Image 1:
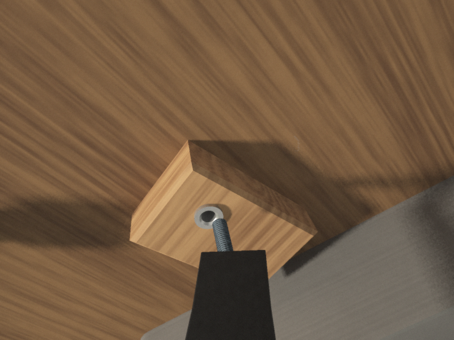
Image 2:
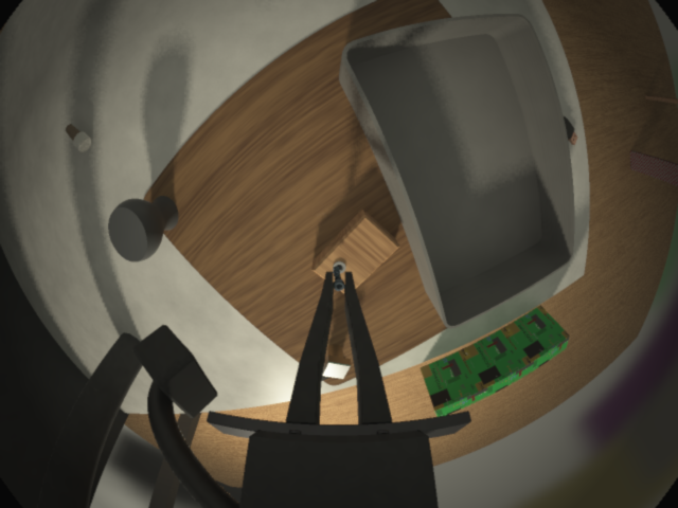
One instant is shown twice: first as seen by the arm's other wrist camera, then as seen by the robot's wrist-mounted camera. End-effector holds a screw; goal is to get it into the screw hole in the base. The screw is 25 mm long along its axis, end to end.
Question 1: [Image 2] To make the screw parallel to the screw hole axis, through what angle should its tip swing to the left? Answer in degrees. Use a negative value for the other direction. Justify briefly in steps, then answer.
Tip at (336, 268)
20 mm back along its center line: (338, 282)
If it were straight, that would be at (336, 282)
The difference has a component of 1.7 px to the right
At about 1.45 px/mm, that's 1.7 / 1.45 = 1.2 mm
Its back end leans asin(1.2 / 20) = 3° that way, so its tip points to the left
Final answer: -3
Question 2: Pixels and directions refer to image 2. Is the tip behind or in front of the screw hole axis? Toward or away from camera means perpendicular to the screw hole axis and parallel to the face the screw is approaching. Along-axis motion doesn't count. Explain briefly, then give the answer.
Image 2: tip at (336, 268), screw hole at (339, 267)
Image 1: tip at (219, 223), screw hole at (208, 218)
Let g be the gap along the axis, d the offset away from image 2's camera, and s the offset to the right in image 2
s ≈ -2.7 mm
In image 2 it looks 0.5 mm out along the axis: 0.47 g + 0.88 d + 0.01 s = 0.5
In image 1 it looks 2.4 mm out along the axis: 0.65 g + 0.01 d + 0.76 s = 2.4
Solving: g = 6.9 mm, d = -3.1 mm
Final answer: in front
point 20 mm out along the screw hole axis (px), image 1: (217, 259)
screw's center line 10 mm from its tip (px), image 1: (224, 245)
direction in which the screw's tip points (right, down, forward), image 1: [-0.16, -0.57, 0.80]
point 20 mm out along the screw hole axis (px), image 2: (340, 280)
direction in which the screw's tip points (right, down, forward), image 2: [-0.10, -0.42, 0.90]
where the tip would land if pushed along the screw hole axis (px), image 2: (335, 264)
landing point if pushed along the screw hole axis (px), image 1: (216, 210)
